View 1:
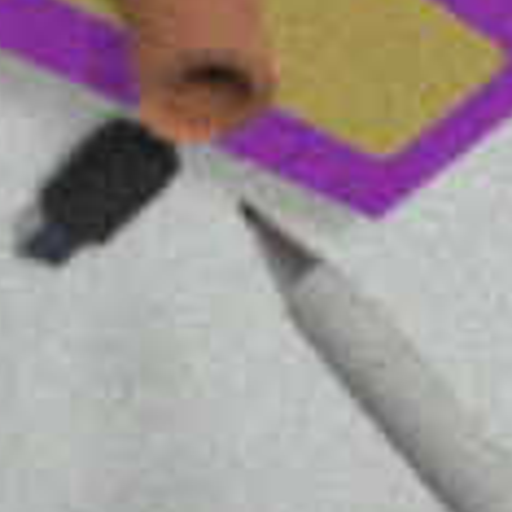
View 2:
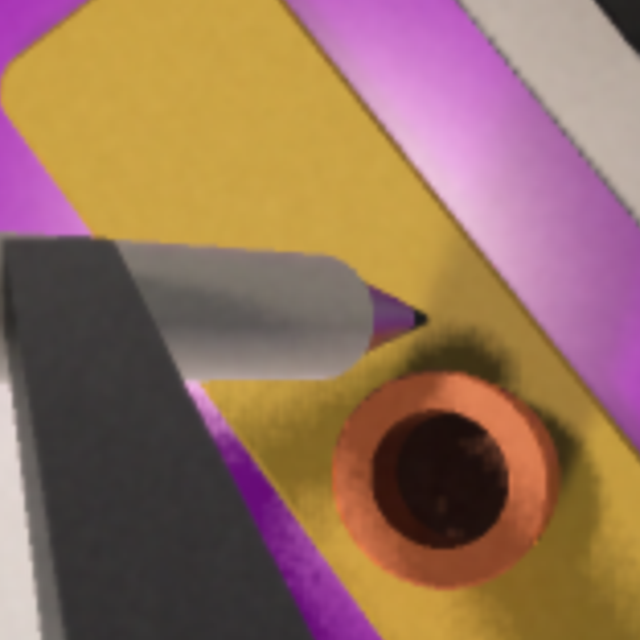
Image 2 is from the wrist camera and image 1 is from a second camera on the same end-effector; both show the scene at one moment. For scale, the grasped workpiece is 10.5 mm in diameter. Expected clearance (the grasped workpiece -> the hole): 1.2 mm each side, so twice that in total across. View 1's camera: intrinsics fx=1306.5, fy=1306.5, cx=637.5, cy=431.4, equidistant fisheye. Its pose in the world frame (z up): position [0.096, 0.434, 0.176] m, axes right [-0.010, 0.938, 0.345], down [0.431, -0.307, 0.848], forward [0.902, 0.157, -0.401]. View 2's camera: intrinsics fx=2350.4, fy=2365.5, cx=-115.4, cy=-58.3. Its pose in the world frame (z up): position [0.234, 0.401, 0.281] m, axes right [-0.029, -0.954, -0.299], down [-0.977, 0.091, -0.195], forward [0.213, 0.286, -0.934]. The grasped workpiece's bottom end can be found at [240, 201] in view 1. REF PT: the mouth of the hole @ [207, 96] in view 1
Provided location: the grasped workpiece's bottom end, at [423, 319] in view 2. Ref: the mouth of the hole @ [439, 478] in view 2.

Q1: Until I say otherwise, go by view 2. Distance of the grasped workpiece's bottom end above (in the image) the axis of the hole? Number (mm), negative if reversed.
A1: 14
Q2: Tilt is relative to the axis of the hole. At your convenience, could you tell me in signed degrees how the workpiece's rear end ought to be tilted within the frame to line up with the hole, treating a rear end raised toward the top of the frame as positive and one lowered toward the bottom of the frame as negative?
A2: +2°
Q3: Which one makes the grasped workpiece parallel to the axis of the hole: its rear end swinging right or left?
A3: Right
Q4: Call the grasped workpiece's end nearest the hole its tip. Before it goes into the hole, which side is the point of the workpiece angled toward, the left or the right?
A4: It's angled toward the right.
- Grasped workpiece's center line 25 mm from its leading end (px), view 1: [332, 312]
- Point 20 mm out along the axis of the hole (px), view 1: [232, 203]
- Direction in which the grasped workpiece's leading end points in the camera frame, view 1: [-0.65, -0.68, 0.34]
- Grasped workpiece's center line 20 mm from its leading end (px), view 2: [323, 316]
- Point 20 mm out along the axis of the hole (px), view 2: [421, 482]
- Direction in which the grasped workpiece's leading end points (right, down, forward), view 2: [0.61, 0.14, 0.78]
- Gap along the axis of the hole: 8 mm
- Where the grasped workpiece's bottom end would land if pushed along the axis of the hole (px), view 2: [431, 323]
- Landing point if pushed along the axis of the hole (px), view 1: [230, 158]
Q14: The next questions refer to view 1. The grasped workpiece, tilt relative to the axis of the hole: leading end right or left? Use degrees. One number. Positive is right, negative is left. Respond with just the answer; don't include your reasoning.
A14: -20
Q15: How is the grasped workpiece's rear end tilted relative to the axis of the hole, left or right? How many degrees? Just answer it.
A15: 20° right
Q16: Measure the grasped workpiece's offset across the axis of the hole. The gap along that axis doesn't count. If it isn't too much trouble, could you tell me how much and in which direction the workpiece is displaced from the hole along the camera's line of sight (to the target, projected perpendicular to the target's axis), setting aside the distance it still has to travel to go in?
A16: 14 mm away from the camera
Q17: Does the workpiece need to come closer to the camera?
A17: Yes.
